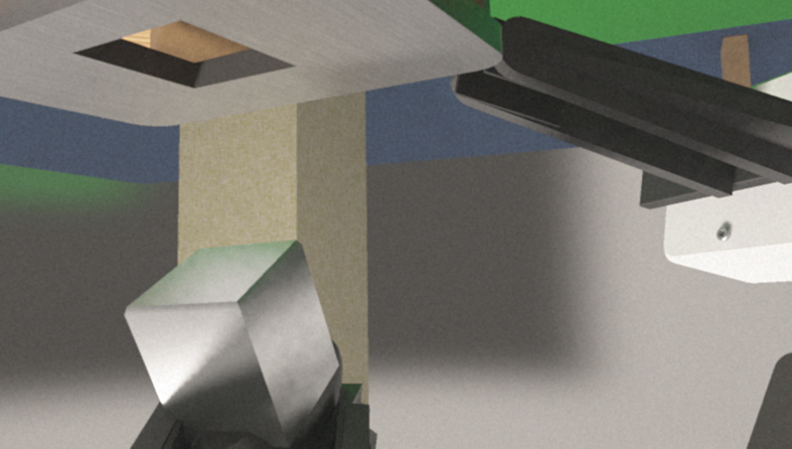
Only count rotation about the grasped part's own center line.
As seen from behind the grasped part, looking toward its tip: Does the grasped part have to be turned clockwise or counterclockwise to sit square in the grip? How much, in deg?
19 degrees clockwise
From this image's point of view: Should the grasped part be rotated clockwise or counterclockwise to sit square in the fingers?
counterclockwise
